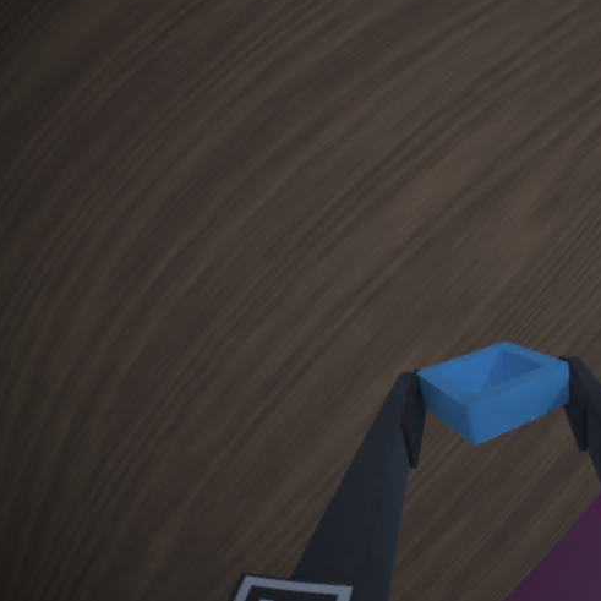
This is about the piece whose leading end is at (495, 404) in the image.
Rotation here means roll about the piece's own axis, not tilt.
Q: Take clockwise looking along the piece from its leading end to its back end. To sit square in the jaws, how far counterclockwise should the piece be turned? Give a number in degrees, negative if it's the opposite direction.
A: 29
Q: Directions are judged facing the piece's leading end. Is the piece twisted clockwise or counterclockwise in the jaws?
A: Clockwise
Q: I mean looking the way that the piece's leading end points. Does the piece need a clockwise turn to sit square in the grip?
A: Yes
